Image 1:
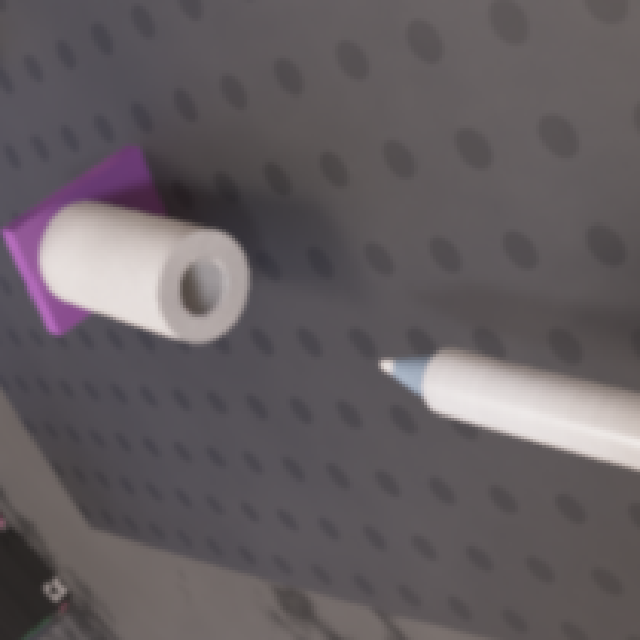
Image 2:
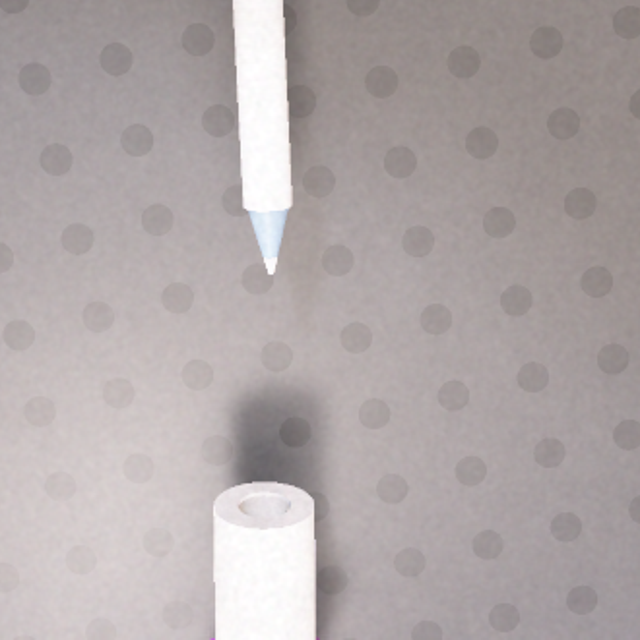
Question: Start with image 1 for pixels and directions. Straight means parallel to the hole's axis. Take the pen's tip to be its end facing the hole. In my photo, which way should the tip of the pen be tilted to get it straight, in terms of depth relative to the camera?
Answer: Toward the camera
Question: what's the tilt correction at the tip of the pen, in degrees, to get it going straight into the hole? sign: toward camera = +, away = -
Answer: +2°
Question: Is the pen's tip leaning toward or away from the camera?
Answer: It's leaning away from the camera.
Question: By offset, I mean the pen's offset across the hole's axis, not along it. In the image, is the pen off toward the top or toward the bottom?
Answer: Bottom
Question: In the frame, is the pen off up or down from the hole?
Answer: down
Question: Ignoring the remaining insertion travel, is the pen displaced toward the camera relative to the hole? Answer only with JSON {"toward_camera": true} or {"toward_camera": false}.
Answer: {"toward_camera": true}
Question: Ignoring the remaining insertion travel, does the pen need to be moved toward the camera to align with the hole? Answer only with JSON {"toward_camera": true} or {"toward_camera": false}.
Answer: {"toward_camera": false}
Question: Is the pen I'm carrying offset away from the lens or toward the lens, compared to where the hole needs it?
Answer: It's offset toward the lens.
